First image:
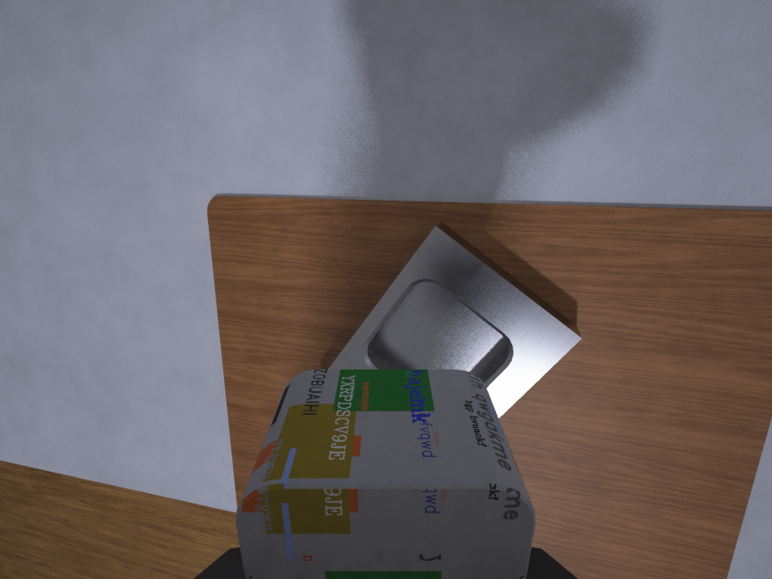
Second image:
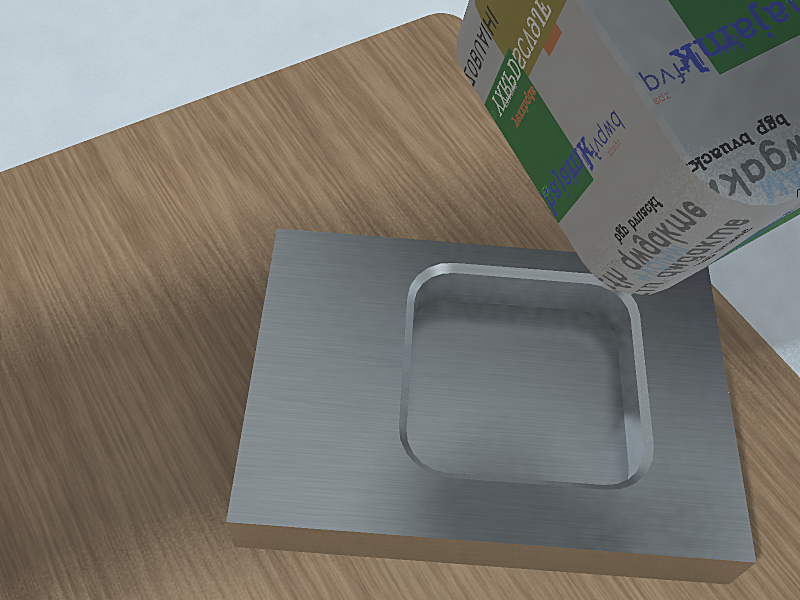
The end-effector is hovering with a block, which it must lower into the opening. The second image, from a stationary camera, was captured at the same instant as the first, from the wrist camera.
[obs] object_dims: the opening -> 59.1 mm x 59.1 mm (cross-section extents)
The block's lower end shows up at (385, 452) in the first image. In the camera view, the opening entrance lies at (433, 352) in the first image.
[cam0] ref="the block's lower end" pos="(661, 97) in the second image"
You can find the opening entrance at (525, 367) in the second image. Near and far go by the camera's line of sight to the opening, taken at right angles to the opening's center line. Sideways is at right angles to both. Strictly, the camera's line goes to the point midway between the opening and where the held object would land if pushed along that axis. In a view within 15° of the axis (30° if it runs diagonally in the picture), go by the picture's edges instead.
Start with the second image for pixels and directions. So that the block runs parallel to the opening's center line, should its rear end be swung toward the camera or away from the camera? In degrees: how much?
away, 15°

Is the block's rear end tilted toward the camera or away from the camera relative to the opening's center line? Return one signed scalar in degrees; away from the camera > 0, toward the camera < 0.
-15

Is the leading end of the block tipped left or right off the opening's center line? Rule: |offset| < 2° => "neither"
left

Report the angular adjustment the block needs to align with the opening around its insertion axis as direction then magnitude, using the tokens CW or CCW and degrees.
CW 34

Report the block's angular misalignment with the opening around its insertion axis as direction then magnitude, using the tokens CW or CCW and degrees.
CCW 34

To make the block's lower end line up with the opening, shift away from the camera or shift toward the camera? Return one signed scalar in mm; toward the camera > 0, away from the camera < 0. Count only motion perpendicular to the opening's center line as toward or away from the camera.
+5.1

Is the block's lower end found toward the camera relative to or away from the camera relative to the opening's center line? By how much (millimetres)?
away, 5.1 mm
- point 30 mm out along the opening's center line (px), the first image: (421, 379)
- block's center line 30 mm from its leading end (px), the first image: (385, 546)
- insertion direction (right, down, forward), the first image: [0.29, -0.24, 0.93]
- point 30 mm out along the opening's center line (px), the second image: (546, 304)
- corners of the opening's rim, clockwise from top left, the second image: (416, 265), (629, 282), (649, 485), (404, 466)
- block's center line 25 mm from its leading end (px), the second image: (728, 15)
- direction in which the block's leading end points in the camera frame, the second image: [-0.12, 0.28, 0.95]
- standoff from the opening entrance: 93.4 mm
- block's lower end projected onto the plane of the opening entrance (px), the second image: (555, 361)
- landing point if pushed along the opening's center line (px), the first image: (439, 338)
